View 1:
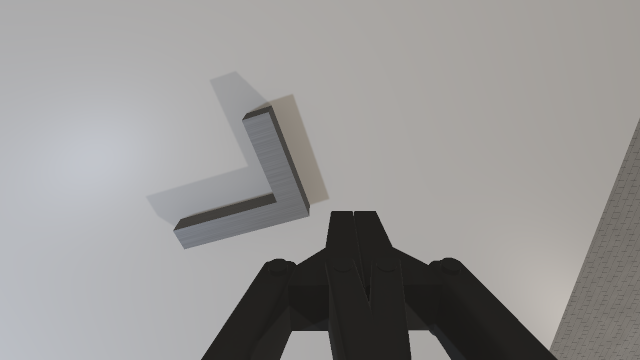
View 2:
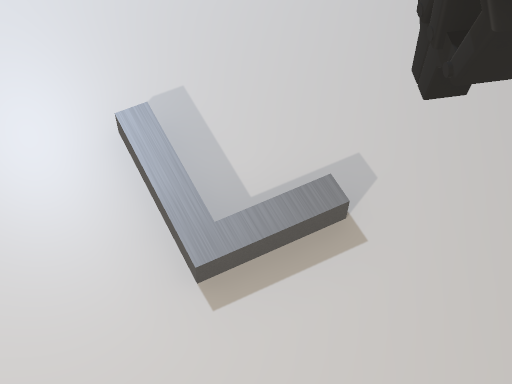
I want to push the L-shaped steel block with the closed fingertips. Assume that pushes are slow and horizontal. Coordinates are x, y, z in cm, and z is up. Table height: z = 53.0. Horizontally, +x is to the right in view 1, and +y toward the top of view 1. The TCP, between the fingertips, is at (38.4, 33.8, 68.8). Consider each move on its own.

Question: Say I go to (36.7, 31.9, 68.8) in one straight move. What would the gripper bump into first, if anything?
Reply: Nothing

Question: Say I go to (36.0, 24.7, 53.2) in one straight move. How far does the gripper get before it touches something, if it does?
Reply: About 16.5 cm

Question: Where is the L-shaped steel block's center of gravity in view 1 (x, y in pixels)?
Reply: (254, 195)
